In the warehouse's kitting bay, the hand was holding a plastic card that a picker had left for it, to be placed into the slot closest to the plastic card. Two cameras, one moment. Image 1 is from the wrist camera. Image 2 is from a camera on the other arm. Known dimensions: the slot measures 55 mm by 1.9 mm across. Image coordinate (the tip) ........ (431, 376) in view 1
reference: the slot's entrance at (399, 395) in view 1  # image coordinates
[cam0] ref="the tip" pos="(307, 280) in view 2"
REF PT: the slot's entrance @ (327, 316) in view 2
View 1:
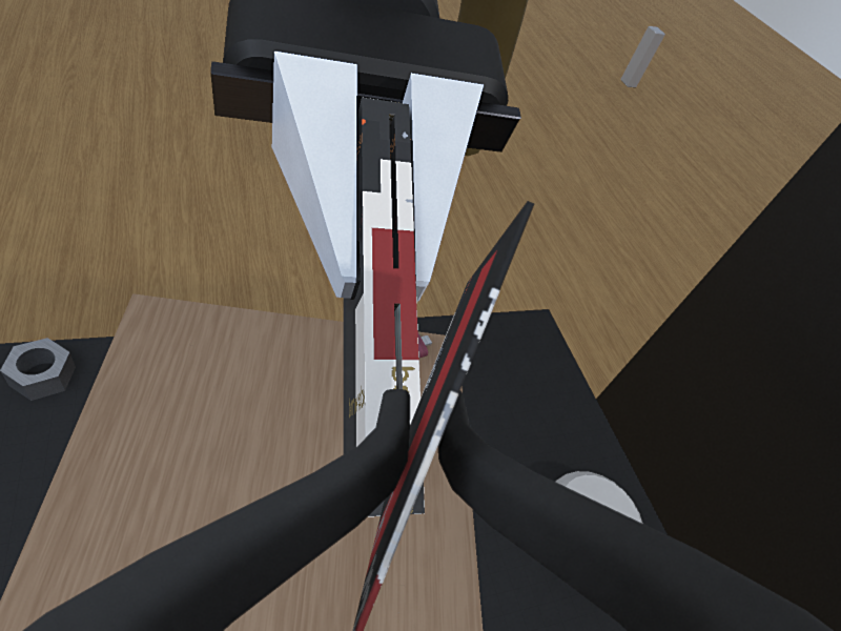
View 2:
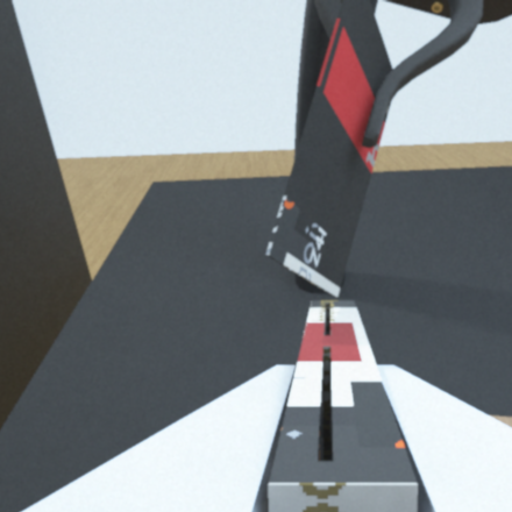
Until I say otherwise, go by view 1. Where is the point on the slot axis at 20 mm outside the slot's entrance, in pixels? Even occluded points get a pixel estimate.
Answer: (417, 383)
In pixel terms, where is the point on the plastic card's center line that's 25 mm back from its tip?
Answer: (432, 382)
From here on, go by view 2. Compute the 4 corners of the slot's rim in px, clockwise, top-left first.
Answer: (325, 302), (330, 302), (330, 335), (323, 335)
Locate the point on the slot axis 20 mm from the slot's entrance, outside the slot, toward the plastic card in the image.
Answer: (327, 252)
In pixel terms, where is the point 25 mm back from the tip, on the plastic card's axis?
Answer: (329, 203)
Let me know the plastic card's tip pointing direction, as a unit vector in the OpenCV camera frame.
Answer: [-0.27, 0.95, -0.14]
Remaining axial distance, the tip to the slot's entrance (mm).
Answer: 12 mm
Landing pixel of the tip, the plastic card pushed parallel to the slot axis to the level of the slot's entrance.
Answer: (307, 318)
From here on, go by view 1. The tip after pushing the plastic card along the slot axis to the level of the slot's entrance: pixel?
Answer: (419, 383)
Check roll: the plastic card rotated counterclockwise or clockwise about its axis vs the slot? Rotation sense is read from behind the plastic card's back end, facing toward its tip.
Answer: clockwise
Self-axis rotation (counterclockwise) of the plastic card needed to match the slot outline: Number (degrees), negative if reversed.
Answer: 22.4
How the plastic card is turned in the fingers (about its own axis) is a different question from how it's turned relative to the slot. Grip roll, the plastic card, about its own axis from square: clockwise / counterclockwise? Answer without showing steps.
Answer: clockwise
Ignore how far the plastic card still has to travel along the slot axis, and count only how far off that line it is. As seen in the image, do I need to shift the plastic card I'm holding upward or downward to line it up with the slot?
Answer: downward
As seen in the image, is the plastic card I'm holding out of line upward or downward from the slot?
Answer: upward
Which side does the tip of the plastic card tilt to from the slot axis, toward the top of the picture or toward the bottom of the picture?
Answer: up
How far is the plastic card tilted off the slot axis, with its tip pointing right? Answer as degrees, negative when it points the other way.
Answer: 14.9
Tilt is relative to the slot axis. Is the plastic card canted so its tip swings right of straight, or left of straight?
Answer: Right
